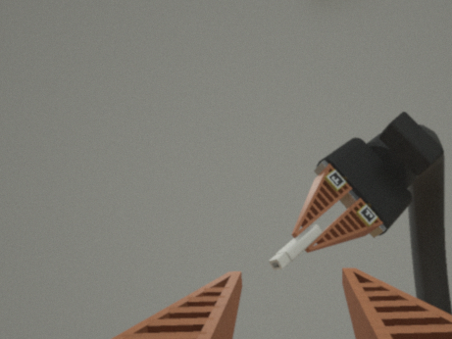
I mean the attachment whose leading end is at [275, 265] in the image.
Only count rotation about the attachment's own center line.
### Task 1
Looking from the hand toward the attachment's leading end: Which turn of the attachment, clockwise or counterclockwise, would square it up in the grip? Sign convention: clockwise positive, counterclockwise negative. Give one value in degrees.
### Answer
18
